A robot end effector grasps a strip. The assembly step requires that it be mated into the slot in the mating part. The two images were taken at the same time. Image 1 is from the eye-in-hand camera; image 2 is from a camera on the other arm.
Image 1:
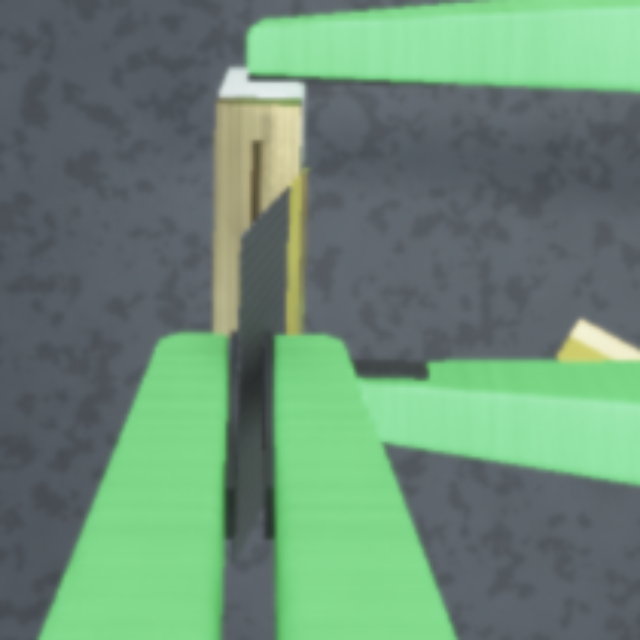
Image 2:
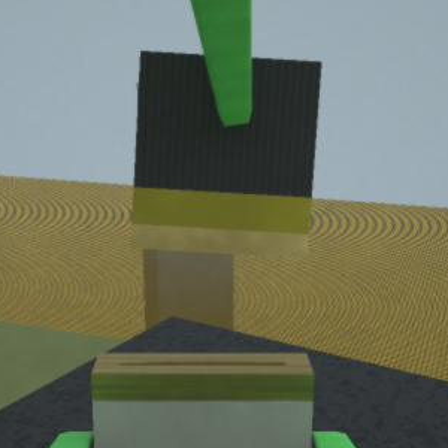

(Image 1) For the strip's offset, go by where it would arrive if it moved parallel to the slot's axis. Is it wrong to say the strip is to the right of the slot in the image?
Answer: No
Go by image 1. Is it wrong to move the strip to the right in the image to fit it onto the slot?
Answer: Yes
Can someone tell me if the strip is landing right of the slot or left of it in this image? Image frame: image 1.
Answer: It's landing right of it.
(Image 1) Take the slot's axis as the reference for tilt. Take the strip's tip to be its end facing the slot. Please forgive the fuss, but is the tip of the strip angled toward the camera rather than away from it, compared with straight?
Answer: No
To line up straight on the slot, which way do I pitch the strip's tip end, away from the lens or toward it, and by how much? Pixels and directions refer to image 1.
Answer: Toward the lens, 2.5°
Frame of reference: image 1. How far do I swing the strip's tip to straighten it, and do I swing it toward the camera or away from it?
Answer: 2.5°, toward the camera
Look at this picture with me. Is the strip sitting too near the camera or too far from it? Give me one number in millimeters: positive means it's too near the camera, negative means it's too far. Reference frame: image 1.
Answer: +3 mm
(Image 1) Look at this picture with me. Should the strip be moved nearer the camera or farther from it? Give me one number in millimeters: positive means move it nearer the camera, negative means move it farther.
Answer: -3 mm
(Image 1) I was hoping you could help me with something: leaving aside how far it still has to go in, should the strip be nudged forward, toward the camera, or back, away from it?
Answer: back
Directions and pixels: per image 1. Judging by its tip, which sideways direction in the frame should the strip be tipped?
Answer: Left
